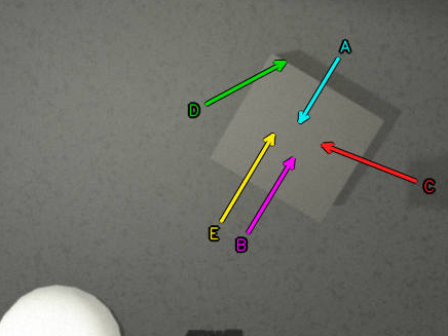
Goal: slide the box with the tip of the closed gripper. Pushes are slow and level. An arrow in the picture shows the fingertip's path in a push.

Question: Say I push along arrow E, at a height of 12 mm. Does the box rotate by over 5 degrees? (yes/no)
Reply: yes
